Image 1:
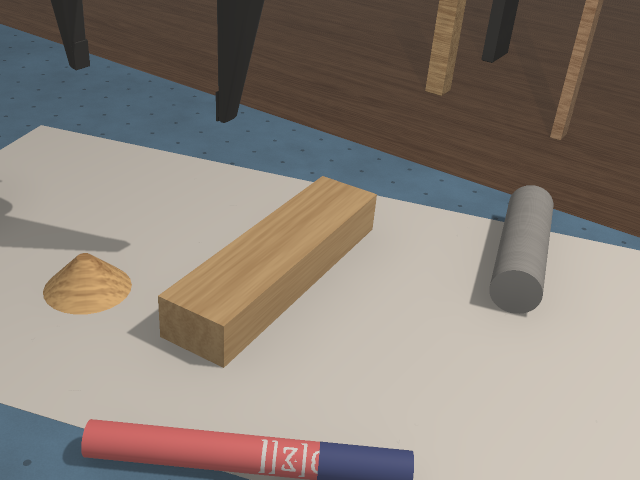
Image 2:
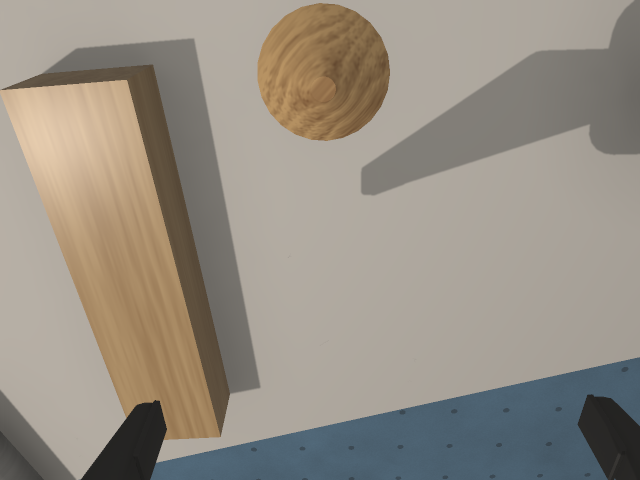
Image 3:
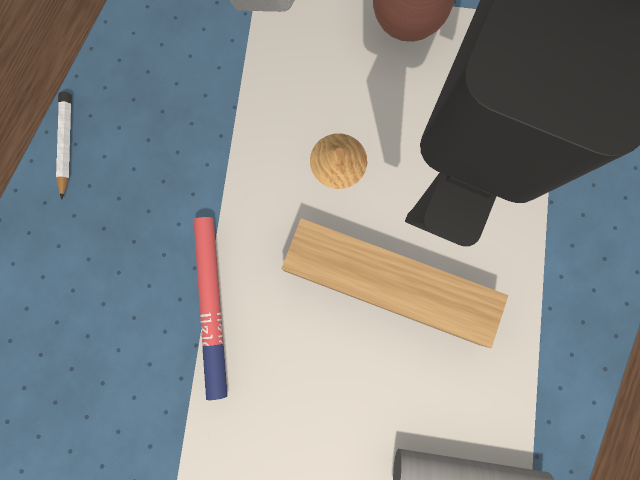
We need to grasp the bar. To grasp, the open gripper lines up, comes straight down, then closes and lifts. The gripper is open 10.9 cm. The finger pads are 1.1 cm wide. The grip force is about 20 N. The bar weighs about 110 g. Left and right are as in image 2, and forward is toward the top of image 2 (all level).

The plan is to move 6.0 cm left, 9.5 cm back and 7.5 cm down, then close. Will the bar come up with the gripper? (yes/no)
yes

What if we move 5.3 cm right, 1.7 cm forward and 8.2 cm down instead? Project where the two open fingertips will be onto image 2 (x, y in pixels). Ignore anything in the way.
[352, 217] and [634, 211]

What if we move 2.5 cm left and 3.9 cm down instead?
[122, 321] and [452, 315]

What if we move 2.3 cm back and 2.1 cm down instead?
[192, 412] and [533, 408]

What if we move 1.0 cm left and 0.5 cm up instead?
[118, 429] and [549, 423]

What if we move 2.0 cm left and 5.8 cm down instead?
[153, 287] and [452, 282]

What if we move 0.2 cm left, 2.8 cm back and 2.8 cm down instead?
[194, 406] and [517, 402]

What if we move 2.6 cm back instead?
[177, 477] and [558, 473]
